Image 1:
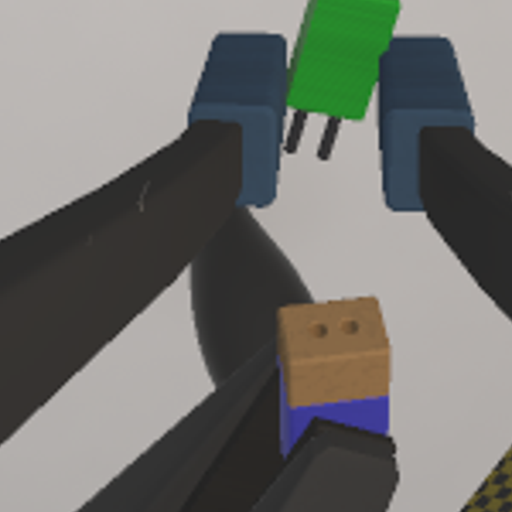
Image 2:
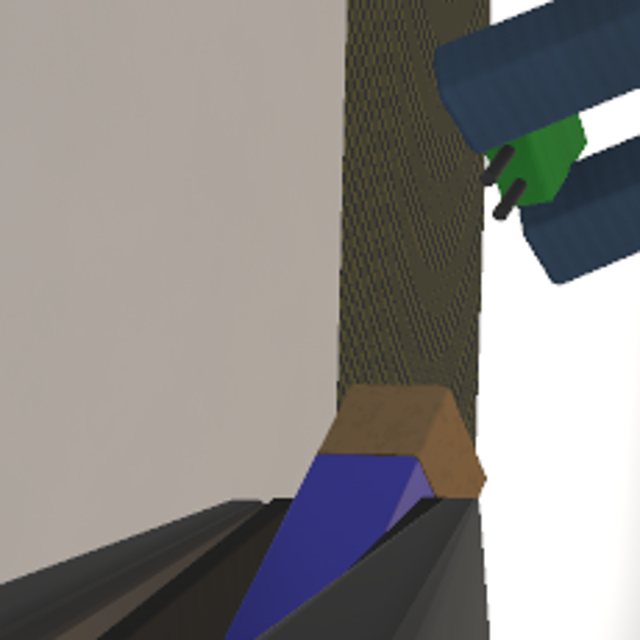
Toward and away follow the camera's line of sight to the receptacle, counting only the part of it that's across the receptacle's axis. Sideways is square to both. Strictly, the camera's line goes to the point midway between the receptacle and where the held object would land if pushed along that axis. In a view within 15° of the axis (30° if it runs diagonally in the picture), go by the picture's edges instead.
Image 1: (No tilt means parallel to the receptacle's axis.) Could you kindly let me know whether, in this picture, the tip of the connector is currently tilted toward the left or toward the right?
The tip is tilted toward the left.

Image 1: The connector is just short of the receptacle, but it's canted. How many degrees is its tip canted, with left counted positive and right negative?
+15°

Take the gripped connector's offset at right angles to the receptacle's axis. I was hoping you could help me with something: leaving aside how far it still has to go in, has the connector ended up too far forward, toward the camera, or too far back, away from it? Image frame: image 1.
back

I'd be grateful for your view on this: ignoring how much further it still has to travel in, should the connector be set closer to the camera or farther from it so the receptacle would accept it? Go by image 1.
closer

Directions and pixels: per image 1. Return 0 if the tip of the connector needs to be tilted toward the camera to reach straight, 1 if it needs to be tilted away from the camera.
1

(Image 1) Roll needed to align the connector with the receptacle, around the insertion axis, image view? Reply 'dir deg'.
ccw 8

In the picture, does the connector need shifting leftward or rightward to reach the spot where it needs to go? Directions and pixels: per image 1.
It needs shifting rightward.

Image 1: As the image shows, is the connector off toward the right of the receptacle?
No
